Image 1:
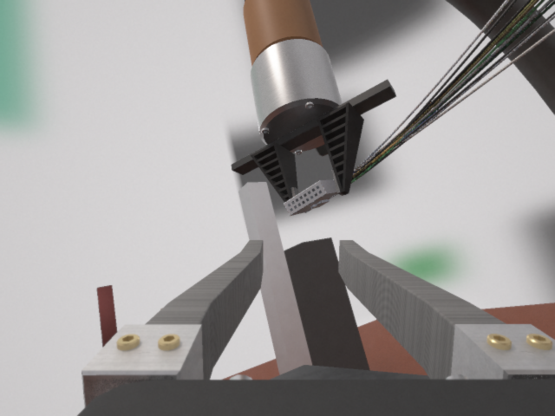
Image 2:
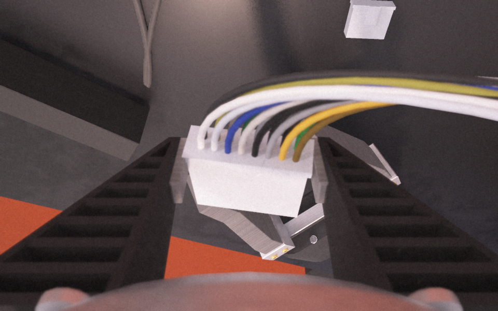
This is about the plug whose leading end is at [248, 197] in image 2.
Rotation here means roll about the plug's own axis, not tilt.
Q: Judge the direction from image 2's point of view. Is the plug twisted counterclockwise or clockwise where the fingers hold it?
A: clockwise
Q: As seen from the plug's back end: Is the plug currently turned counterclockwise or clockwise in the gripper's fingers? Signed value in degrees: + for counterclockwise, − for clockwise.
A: -9
